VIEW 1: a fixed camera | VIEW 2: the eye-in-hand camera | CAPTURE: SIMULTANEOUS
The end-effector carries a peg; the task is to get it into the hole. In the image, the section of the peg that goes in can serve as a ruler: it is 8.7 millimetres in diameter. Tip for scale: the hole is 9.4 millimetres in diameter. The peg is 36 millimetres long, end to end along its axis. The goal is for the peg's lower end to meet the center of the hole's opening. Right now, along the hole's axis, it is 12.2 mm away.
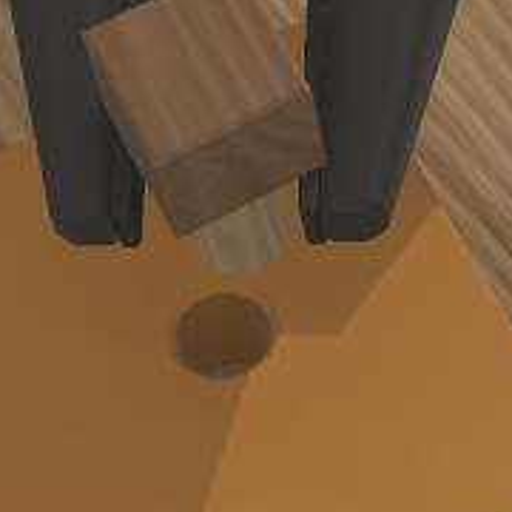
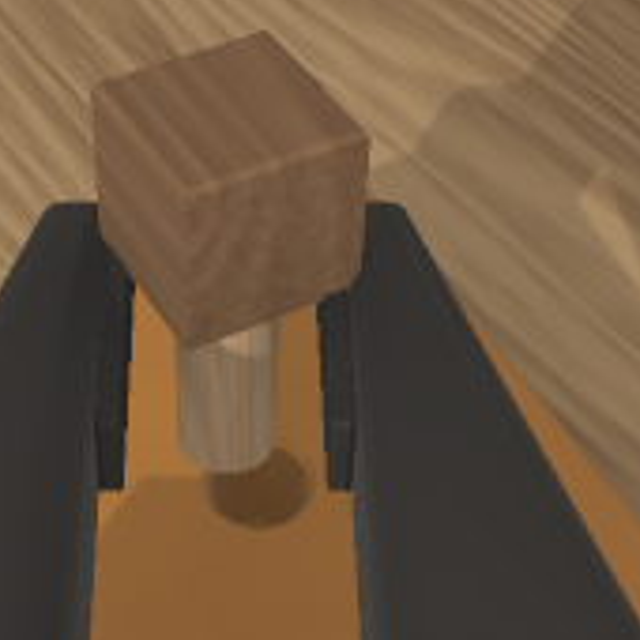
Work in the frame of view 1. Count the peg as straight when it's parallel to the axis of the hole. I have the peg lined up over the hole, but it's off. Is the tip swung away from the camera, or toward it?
Away from the camera.
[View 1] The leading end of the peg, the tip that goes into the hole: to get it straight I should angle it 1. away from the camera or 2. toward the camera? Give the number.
2
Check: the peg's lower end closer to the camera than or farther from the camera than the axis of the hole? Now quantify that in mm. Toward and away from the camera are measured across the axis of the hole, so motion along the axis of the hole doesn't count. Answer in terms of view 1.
Farther, 2.8 mm
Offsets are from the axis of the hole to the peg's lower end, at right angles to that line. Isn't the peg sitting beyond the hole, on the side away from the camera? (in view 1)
Yes
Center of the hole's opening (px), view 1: (222, 330)
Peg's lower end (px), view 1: (242, 233)
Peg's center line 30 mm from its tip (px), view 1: (203, 89)
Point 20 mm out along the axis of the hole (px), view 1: (202, 220)
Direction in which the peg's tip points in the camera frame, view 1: [0.04, 0.50, 0.87]
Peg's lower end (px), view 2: (227, 435)
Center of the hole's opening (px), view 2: (259, 481)
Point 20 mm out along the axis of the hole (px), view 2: (258, 349)
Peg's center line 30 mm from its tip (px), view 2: (227, 167)
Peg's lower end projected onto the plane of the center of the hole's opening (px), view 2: (229, 512)
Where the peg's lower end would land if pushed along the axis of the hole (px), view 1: (254, 300)
